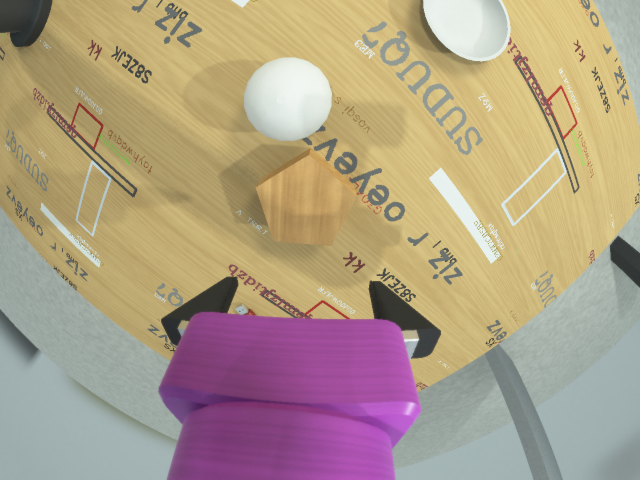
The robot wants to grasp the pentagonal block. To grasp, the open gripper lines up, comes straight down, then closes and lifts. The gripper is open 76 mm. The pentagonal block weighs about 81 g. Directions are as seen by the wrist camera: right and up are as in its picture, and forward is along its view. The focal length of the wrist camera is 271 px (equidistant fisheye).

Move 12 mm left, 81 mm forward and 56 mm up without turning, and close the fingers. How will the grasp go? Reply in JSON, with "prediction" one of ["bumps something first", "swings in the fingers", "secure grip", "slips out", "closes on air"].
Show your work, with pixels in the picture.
Open fingertips: [252, 203] and [338, 204]
Their height above the table: 15 mm
Way in: a finger hits the pentagonal block at [340, 208].
Answer: {"prediction": "bumps something first"}

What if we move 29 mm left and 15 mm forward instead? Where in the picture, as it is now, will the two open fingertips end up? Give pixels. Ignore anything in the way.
[203, 275] and [318, 281]

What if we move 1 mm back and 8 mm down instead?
[238, 294] and [369, 298]

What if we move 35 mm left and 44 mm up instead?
[184, 206] and [306, 207]

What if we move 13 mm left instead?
[217, 279] and [346, 284]

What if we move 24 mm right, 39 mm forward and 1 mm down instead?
[286, 274] and [392, 276]

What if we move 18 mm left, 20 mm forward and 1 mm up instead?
[222, 273] and [336, 278]

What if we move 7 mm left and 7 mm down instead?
[227, 292] and [357, 297]

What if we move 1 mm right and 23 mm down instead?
[241, 317] and [369, 322]
